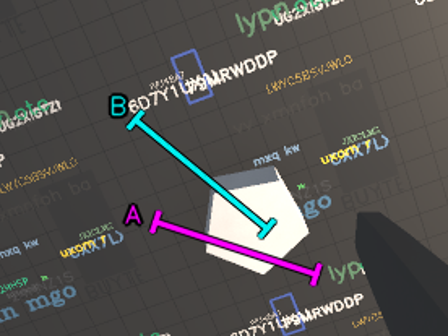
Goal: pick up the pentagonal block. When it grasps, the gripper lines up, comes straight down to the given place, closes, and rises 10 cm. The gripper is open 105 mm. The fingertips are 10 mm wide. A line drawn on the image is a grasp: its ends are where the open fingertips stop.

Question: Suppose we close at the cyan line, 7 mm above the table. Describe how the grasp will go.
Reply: A finger hits the pentagonal block on the way in.
